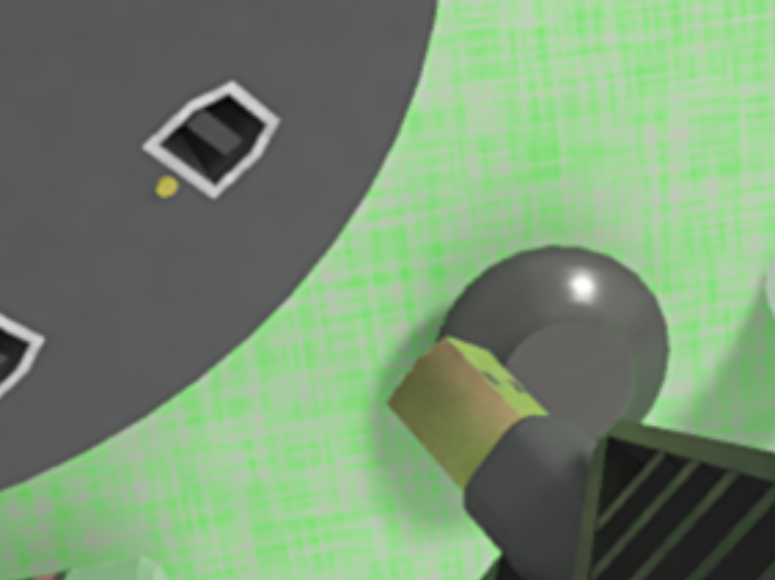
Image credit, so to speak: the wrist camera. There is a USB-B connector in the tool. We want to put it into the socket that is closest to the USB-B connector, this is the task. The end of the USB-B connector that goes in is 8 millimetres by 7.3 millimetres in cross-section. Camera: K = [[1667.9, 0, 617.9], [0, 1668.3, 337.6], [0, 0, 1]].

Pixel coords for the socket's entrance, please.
[217, 137]

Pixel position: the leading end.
[440, 376]

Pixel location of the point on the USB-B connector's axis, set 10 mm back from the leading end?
[507, 450]

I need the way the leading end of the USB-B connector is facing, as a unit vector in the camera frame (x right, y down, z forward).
[-0.60, -0.58, 0.55]

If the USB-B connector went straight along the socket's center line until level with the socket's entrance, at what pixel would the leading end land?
[254, 116]

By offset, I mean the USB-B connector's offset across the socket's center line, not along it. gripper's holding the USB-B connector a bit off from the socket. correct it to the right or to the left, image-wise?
to the left

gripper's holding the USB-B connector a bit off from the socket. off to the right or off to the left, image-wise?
to the right

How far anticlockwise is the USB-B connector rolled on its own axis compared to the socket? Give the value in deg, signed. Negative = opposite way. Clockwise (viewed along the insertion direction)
+11.4

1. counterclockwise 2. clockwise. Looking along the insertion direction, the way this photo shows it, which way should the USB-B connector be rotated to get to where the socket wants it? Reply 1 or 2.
2

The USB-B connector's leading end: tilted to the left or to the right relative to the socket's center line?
Left
